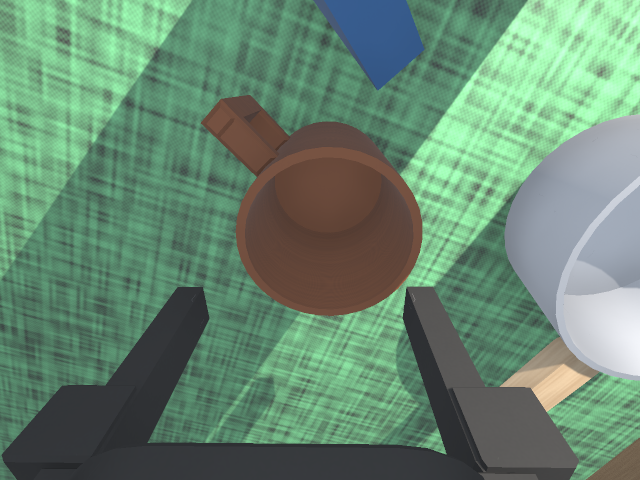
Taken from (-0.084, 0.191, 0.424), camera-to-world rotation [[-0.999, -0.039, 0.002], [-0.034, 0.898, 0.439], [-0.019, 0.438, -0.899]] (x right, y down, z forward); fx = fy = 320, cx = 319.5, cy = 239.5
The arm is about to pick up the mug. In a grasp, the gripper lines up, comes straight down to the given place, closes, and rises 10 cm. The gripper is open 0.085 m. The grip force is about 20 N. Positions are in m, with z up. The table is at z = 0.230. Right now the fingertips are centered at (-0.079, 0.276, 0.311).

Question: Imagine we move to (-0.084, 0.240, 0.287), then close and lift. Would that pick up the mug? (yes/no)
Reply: yes
